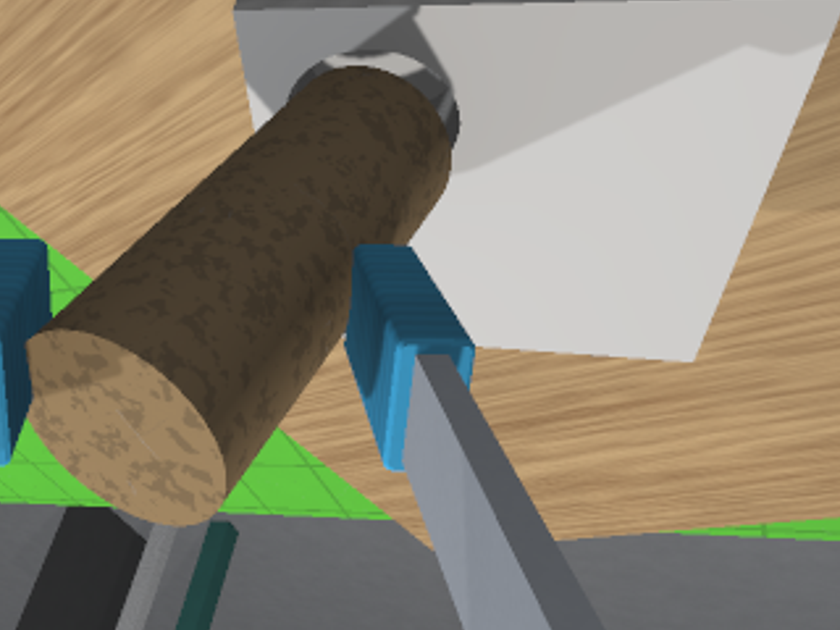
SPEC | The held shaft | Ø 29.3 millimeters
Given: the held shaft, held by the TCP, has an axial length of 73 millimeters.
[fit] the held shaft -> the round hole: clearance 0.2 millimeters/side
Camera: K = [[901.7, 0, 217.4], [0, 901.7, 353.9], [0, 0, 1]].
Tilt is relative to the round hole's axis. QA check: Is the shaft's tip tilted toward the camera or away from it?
The tip is tilted 12° away from the camera.

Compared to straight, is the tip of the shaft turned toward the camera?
No
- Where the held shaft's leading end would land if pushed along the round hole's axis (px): x=371, y=123

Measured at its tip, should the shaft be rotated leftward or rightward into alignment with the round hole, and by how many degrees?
Leftward, 18°

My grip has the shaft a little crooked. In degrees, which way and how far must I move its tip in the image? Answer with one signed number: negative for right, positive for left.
18°
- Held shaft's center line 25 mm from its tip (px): x=299, y=225
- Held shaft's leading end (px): x=365, y=150
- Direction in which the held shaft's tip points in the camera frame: [0.50, -0.59, 0.64]

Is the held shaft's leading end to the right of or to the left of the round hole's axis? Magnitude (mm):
Right, 0.1 mm
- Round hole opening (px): x=370, y=123
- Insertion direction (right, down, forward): [0.22, -0.81, 0.55]

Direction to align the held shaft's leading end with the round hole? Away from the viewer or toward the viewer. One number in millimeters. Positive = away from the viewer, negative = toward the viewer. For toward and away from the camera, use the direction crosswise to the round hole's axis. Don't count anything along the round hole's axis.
0.0
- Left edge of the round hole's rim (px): x=285, y=110
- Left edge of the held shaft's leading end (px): x=287, y=124
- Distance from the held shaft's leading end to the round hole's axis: 0.1 mm
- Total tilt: 21°
